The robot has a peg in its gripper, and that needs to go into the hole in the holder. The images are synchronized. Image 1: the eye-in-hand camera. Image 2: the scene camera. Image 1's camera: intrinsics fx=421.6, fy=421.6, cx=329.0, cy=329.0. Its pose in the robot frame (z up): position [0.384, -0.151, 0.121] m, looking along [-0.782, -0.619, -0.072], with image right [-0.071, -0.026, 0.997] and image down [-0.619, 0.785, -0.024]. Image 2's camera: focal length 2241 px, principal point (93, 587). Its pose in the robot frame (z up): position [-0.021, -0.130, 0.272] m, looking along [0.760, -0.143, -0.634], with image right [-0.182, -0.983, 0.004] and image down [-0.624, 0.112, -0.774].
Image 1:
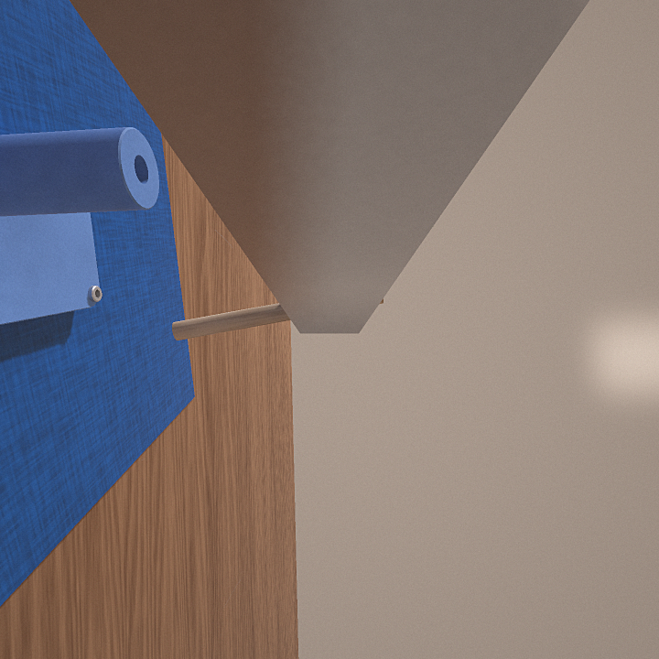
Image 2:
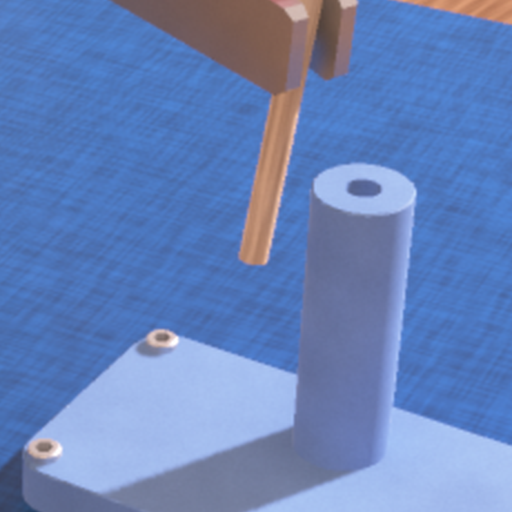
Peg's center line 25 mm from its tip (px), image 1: (269, 314)
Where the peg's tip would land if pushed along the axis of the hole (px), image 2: (251, 285)
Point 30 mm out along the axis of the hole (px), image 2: (377, 36)
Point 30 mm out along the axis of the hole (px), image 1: (260, 163)
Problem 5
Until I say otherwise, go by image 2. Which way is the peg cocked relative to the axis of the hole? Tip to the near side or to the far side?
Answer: Near side
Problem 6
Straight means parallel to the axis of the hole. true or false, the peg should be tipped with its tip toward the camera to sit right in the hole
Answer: false
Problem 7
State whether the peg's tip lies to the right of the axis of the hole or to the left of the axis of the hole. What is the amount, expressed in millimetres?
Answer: Left, 19 mm
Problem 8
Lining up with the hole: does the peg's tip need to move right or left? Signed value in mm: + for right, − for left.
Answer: 19
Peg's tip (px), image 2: (253, 258)
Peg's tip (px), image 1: (176, 331)
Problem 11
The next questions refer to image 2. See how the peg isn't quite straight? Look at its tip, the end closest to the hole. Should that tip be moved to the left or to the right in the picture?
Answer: Right
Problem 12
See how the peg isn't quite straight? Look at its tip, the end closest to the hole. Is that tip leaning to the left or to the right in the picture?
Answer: Left
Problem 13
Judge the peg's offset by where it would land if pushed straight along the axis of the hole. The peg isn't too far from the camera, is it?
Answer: No, it isn't.
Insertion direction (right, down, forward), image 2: [0.00, 0.77, 0.63]
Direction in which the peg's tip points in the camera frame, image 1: [-0.98, 0.18, 0.02]
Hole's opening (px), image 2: (363, 188)
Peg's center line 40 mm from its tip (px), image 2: (299, 36)
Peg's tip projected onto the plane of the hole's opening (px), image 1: (156, 331)
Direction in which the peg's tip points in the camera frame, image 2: [-0.15, 0.81, 0.56]
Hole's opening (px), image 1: (141, 169)
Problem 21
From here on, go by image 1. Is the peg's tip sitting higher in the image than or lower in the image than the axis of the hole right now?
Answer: Lower
